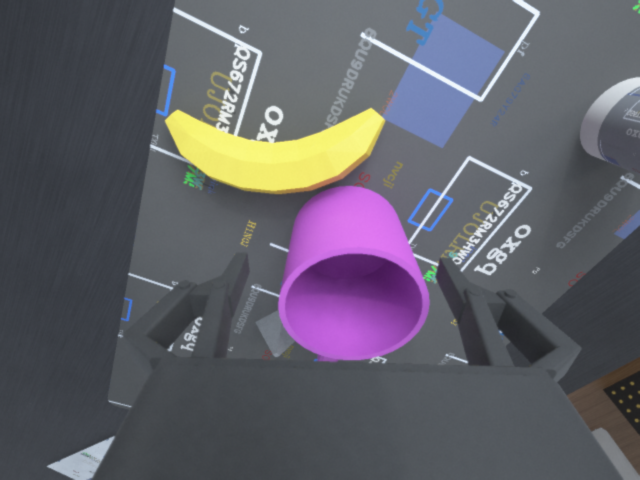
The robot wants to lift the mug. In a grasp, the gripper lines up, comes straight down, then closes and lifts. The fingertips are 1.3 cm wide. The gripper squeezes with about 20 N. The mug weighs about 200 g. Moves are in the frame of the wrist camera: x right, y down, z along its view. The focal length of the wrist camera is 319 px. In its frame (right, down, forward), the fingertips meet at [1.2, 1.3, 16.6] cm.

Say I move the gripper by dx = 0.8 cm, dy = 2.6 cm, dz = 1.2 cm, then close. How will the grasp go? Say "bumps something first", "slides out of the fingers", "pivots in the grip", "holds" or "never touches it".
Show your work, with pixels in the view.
Open fingertips: [267, 307] and [443, 312]
Their height above the table: 7.3 cm
Way in: clear.
The fingers overlap it by 0.5 cm from their tips.
Width at the pads: 7.9 cm
Once gripped, the pads press on it head-on.
Weight: about 200 g
Center of mass: [346, 268], 0.3 cm horizontally from the middle of where it's gripped
The pads can hold that.
Answer: holds

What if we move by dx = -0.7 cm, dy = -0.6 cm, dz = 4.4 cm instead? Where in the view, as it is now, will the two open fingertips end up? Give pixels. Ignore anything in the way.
[253, 248] and [402, 252]

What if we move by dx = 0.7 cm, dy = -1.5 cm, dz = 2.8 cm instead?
[271, 234] and [432, 239]

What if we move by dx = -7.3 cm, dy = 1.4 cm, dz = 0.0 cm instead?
[108, 289] and [295, 294]

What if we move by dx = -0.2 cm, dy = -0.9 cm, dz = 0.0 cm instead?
[244, 244] and [433, 249]

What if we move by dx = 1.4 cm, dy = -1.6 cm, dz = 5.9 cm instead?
[287, 233] and [426, 237]

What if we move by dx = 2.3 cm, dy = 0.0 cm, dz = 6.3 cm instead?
[300, 256] and [437, 260]

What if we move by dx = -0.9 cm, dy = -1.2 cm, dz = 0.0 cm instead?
[232, 238] and [420, 243]
